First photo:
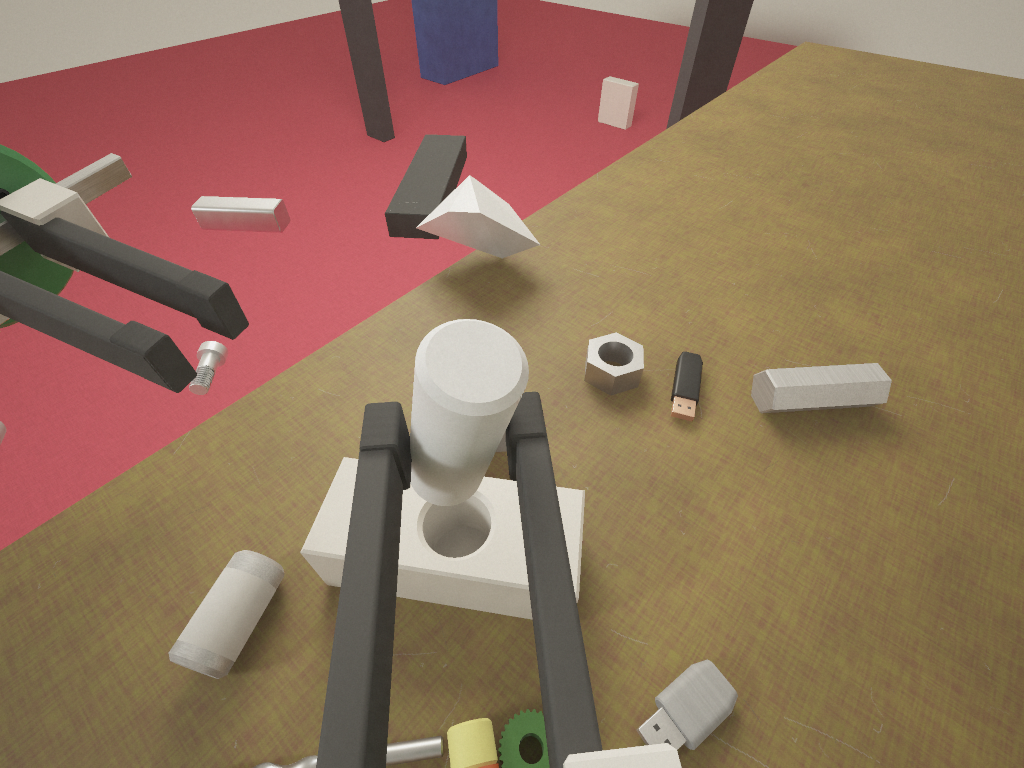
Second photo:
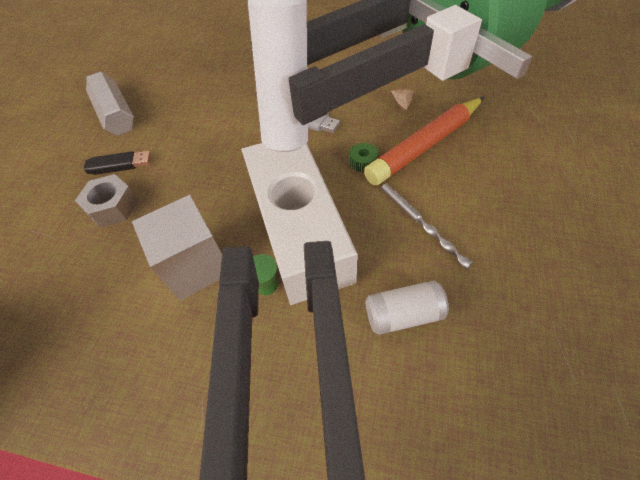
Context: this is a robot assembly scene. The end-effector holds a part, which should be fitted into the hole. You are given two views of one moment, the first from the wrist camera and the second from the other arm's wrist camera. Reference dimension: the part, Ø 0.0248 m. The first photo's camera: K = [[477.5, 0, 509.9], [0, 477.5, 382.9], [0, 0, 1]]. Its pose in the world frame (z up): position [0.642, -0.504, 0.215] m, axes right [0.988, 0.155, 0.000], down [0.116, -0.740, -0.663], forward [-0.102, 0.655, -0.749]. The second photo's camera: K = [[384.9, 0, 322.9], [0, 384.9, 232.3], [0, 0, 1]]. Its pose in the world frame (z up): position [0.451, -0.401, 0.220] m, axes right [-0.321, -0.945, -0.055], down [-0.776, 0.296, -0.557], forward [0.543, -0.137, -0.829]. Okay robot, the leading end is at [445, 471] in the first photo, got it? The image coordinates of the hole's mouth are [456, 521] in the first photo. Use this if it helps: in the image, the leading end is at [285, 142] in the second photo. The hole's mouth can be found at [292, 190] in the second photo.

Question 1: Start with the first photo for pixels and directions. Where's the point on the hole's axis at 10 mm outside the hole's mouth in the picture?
[454, 510]

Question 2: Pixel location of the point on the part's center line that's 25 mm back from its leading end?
[453, 441]

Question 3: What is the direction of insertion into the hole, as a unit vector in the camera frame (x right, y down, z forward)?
[0.00, 0.66, 0.75]

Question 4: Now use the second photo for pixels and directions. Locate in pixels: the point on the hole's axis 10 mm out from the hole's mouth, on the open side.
[290, 179]

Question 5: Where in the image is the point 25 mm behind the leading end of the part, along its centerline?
[282, 96]

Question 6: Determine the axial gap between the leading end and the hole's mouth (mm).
39.7

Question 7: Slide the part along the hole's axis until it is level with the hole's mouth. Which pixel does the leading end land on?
[293, 190]

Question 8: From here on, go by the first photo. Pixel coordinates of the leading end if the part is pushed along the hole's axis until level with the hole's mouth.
[455, 523]

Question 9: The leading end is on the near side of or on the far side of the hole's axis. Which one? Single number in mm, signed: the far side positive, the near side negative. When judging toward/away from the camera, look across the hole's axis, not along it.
-0.7

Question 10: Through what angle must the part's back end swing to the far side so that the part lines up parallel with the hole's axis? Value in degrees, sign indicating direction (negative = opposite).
+13

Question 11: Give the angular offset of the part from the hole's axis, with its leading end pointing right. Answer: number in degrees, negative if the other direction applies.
-9

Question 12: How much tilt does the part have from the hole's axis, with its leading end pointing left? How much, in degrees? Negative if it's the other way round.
+9

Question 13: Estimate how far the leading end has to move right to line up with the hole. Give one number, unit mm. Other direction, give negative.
+0.5

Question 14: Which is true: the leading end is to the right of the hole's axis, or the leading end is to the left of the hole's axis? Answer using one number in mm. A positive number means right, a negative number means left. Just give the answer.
-0.5
